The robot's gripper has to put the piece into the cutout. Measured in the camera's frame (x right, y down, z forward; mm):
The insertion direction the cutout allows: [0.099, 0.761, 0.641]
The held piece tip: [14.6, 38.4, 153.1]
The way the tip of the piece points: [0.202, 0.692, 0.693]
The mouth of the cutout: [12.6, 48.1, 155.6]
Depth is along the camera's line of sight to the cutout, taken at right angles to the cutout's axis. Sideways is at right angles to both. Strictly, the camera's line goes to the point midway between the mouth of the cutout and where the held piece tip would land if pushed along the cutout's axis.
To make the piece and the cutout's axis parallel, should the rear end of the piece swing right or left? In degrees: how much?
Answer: right, 6°
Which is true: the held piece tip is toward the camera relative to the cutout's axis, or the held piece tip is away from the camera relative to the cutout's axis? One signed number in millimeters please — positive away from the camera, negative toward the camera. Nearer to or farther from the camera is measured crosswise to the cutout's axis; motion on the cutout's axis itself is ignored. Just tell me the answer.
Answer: 4.3
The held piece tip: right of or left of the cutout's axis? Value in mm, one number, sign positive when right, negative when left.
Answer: 2.8
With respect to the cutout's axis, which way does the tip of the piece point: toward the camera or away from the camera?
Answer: away
